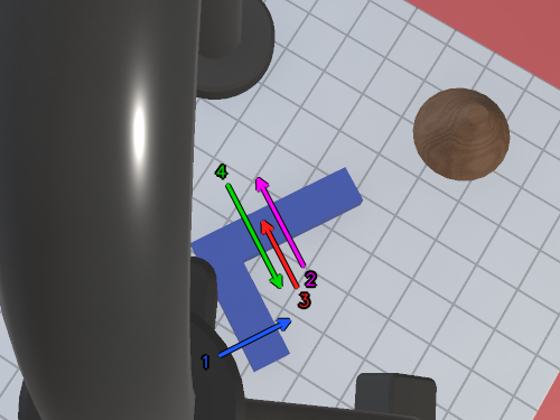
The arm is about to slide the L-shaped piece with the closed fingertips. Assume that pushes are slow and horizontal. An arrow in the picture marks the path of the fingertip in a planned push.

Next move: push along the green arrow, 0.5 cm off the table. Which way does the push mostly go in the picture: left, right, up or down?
down

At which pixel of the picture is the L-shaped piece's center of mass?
(266, 257)

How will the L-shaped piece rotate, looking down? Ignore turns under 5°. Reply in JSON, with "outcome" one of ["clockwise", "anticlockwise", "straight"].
{"outcome": "straight"}
